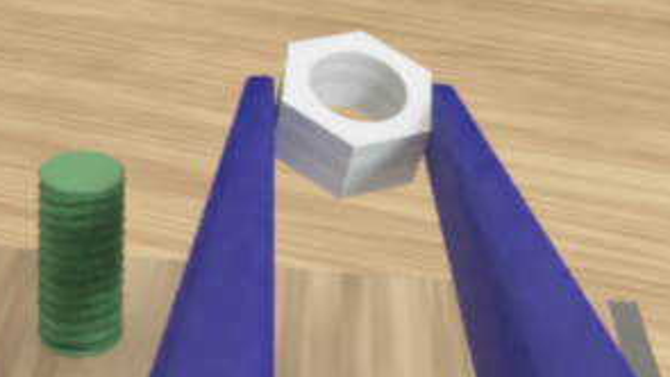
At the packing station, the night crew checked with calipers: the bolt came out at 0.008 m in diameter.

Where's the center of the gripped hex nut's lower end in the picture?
(342, 141)
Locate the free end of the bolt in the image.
(81, 169)
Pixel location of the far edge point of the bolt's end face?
(86, 149)
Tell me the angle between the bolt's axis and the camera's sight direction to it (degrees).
63 degrees
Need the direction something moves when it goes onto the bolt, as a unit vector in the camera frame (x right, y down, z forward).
[-0.03, 0.96, 0.27]
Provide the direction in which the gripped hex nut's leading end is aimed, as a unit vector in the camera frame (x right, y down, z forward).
[-0.16, 0.81, 0.56]
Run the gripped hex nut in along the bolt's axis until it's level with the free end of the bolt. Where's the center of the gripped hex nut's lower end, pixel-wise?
(340, 164)
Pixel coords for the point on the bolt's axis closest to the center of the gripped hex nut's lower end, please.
(82, 145)
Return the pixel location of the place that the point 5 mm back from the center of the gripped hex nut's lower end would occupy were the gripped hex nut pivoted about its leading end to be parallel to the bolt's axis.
(345, 89)
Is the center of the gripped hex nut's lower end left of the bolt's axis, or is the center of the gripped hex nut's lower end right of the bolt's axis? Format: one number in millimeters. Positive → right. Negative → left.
+23.1
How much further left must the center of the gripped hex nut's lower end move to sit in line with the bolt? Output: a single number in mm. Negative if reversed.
+23.1
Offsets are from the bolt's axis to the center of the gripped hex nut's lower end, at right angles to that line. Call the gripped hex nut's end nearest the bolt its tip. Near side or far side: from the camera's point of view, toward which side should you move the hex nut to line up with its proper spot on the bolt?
Near side
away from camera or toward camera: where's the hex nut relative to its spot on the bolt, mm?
away from camera, 2.6 mm
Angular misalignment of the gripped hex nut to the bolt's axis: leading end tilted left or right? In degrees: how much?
Left, 8 degrees
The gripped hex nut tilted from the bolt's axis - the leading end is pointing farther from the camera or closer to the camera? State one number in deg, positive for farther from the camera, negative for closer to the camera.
+19
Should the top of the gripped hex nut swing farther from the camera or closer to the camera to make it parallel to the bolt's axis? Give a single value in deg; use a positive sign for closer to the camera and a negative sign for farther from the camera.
-19
